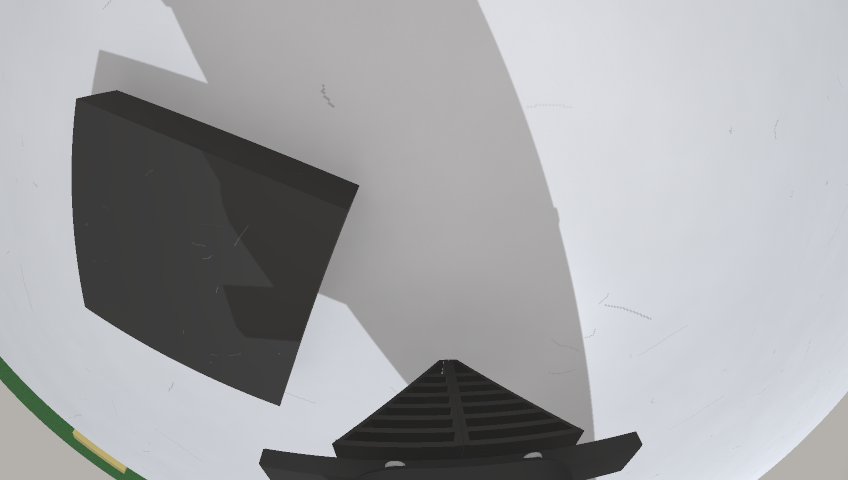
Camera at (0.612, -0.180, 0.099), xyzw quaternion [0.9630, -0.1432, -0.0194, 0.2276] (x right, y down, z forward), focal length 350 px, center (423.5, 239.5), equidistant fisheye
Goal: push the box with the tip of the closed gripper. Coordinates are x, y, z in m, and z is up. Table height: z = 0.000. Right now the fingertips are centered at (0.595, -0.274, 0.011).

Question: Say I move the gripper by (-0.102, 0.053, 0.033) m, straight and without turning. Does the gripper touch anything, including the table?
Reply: No

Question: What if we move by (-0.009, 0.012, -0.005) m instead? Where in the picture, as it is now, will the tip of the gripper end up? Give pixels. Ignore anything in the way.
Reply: (413, 340)

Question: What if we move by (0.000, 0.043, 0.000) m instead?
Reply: (411, 271)

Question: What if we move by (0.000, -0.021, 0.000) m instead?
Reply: (459, 397)

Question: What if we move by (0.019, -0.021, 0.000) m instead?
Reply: (507, 387)

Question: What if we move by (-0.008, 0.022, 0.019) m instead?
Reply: (408, 370)
